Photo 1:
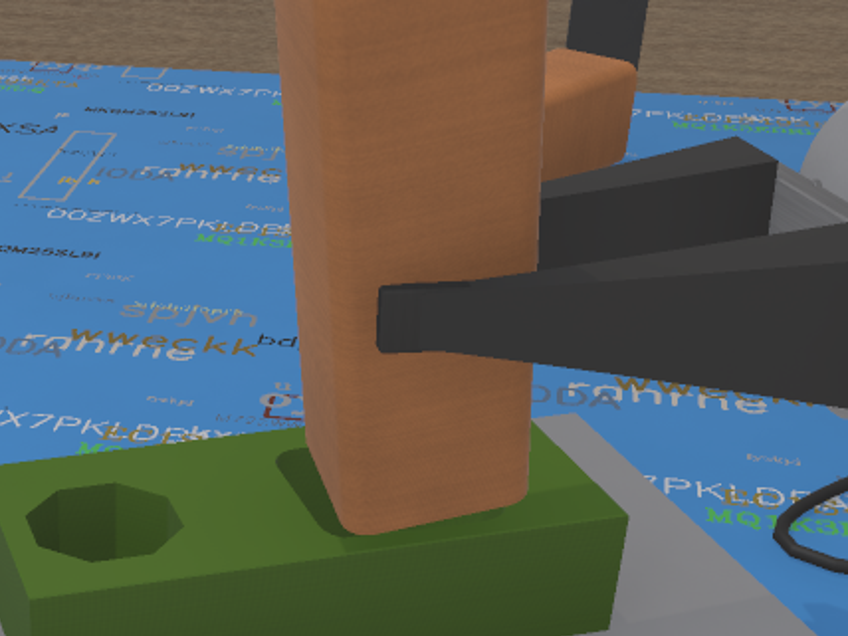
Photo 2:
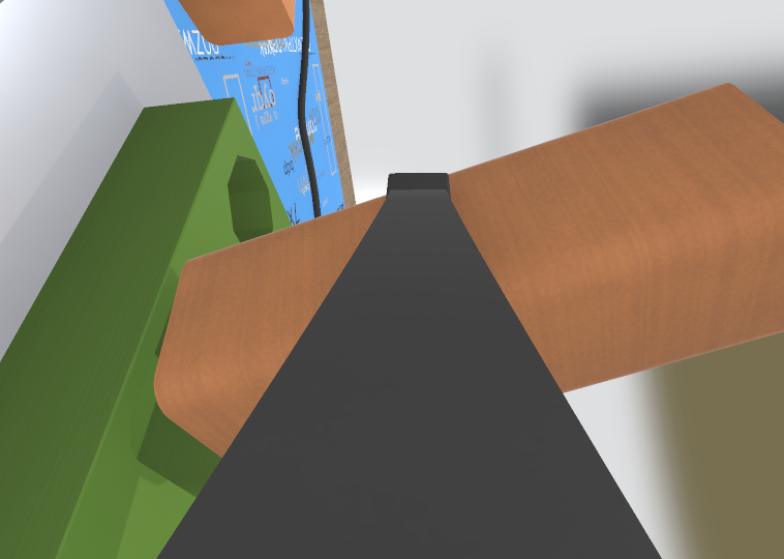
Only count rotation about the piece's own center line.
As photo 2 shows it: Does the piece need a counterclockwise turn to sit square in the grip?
No
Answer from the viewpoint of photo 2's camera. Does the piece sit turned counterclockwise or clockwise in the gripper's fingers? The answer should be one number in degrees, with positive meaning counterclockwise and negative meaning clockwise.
6
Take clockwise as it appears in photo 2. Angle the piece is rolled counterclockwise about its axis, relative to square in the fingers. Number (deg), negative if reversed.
6
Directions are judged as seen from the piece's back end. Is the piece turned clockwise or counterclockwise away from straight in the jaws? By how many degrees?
Counterclockwise, 6°
